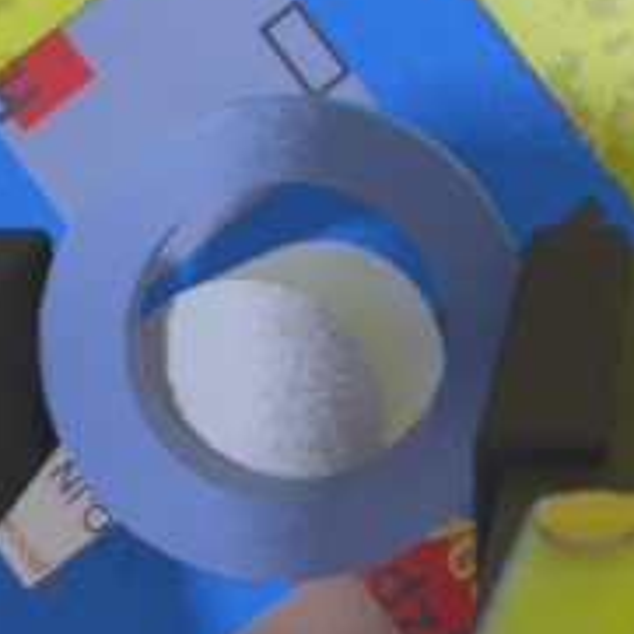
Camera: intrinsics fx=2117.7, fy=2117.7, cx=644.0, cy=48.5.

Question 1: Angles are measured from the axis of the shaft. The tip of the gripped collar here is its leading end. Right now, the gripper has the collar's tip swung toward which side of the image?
Left
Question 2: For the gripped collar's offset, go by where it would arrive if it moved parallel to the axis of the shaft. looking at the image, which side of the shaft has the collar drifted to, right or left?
right
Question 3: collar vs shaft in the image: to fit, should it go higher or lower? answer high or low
low
